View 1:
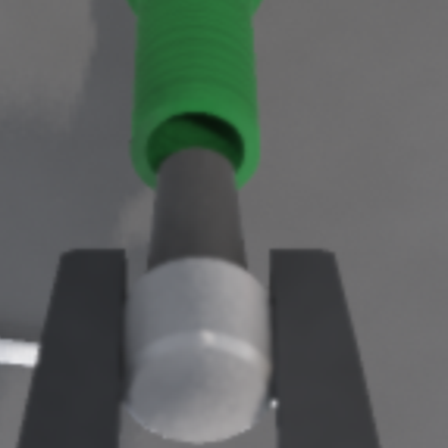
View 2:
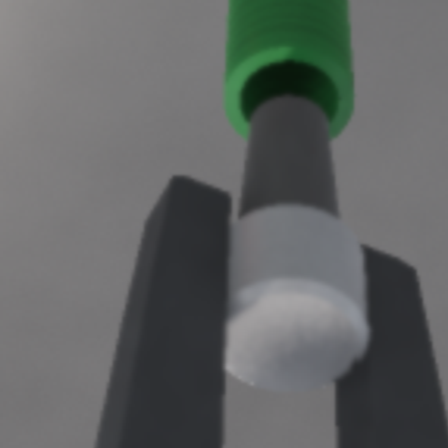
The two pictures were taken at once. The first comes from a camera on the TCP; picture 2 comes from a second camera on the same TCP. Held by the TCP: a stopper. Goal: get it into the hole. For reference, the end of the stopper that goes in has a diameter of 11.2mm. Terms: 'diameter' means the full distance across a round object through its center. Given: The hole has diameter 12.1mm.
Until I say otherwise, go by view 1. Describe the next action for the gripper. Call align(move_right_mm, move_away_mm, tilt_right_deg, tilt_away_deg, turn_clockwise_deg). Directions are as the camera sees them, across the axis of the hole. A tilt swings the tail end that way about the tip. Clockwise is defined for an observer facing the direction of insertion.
align(-0.1, 0.0, 0, 0, 0)
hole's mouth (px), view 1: (195, 151)
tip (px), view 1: (196, 179)
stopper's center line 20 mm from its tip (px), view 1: (197, 293)
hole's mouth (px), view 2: (289, 101)
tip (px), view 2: (288, 128)
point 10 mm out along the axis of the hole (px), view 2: (289, 152)
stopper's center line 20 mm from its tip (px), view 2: (288, 241)
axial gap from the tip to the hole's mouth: 5.4 mm
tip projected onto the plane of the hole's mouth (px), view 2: (288, 100)
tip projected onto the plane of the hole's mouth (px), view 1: (195, 151)
